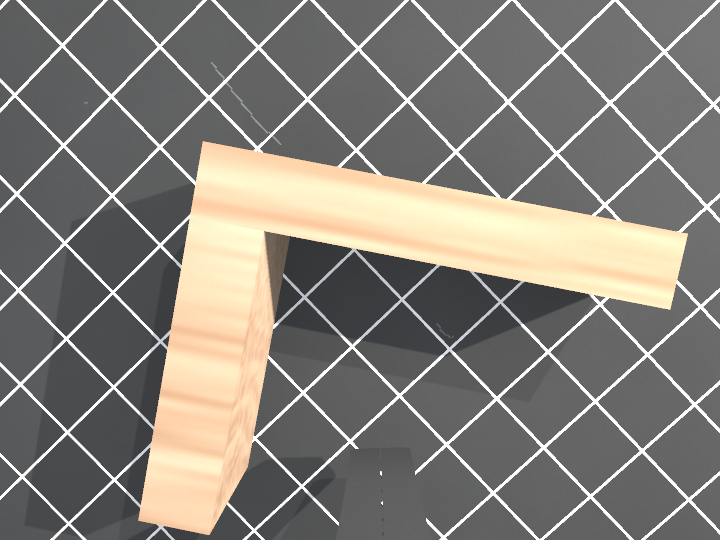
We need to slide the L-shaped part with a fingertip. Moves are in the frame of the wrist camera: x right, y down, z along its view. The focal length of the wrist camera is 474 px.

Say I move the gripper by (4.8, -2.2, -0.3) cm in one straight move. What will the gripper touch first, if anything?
Nothing
